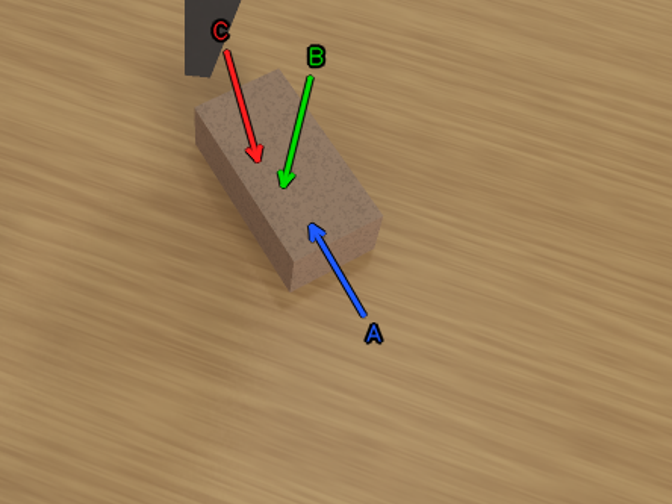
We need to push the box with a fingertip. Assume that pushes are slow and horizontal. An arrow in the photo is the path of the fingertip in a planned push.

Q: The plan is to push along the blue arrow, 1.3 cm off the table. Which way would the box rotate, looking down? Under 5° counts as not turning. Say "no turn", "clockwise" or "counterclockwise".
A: no turn
